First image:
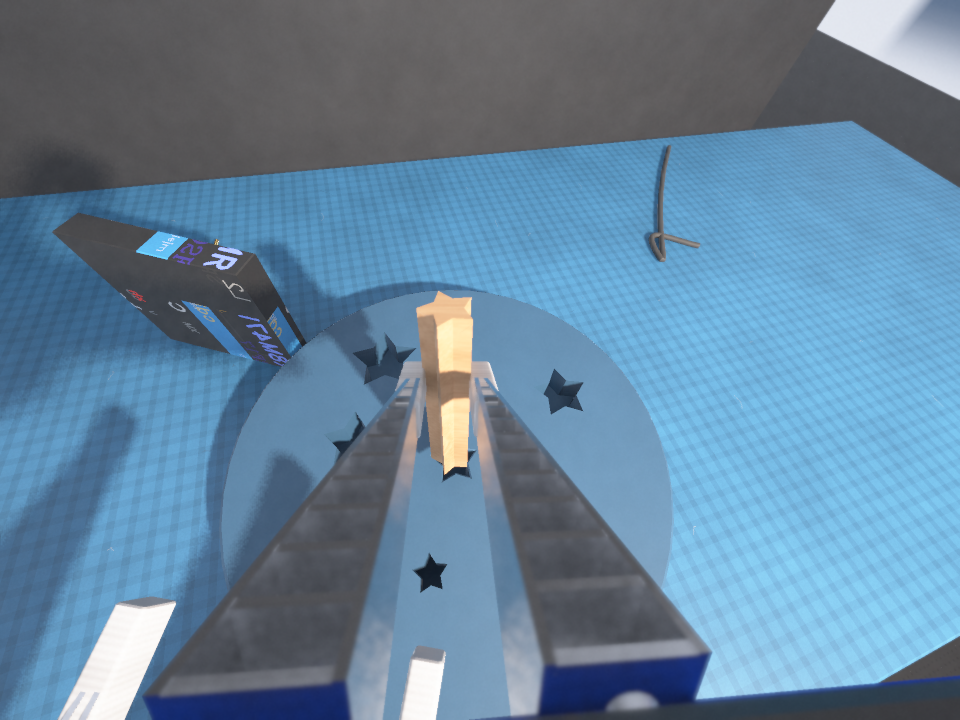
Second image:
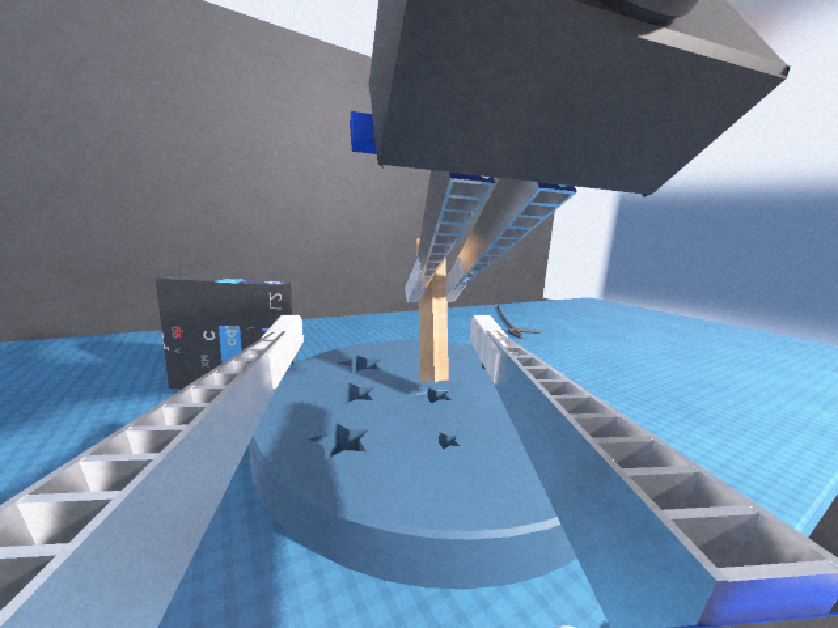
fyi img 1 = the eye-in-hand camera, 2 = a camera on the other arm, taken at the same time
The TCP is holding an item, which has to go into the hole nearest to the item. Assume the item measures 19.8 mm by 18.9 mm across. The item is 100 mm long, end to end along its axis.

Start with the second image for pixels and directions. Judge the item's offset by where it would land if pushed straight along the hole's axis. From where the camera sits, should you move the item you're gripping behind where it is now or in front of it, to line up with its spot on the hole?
Behind
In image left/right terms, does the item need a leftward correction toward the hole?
No
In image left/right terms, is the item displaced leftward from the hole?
Yes
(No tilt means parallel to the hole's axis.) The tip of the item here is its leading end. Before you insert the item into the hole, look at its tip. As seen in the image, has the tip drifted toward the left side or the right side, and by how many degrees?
The right side, 5 degrees
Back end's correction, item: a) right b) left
a
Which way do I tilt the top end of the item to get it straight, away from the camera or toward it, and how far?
Toward the camera, 11 degrees
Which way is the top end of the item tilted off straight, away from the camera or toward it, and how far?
Away from the camera, 11 degrees
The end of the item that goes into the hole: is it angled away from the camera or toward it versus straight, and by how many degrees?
Toward the camera, 11°
